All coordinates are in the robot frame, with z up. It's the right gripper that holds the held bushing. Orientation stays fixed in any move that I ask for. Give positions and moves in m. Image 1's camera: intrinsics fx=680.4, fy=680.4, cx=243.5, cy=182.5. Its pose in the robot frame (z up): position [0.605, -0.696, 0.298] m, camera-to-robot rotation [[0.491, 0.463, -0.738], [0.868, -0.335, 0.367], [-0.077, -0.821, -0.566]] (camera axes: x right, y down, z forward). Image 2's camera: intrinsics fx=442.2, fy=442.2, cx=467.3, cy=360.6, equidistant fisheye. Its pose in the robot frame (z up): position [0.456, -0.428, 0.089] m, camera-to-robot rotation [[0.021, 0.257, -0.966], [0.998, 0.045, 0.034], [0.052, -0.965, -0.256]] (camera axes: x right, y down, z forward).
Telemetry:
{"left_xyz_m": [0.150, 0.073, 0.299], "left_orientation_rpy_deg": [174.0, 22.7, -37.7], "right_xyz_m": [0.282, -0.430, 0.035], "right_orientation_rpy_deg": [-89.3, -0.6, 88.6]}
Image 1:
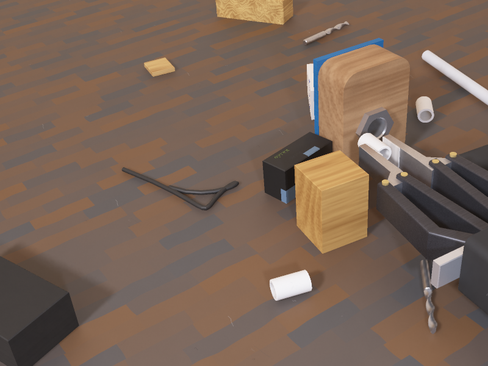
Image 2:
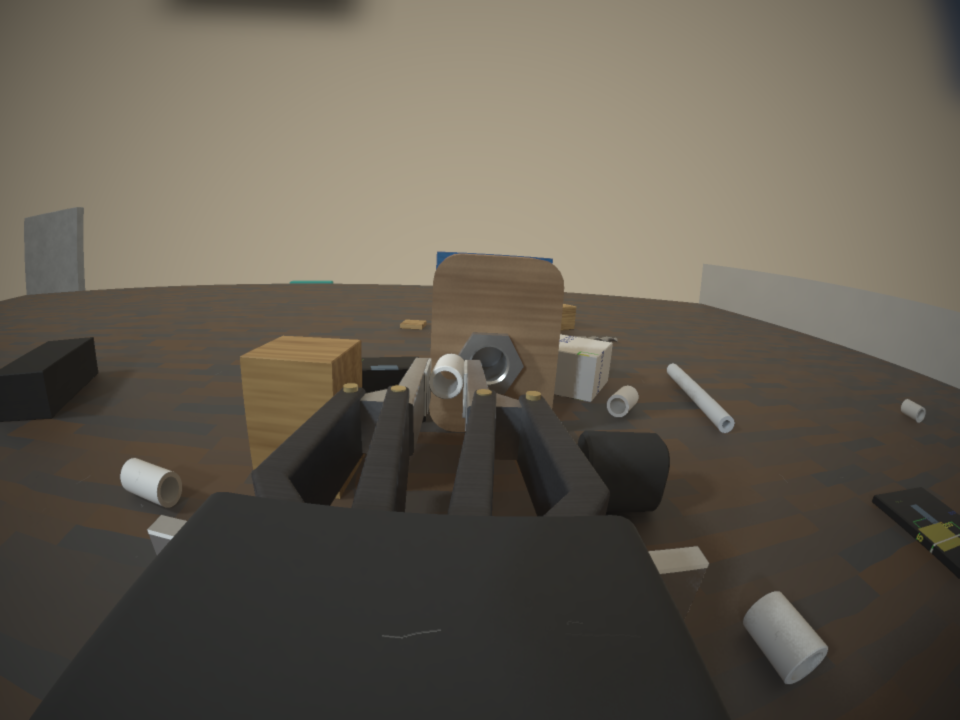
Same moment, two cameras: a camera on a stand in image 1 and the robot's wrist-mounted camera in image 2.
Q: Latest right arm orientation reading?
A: [-89.3, -0.6, 88.6]
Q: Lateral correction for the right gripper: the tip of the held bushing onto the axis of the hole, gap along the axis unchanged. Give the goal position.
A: [0.282, -0.413, 0.035]
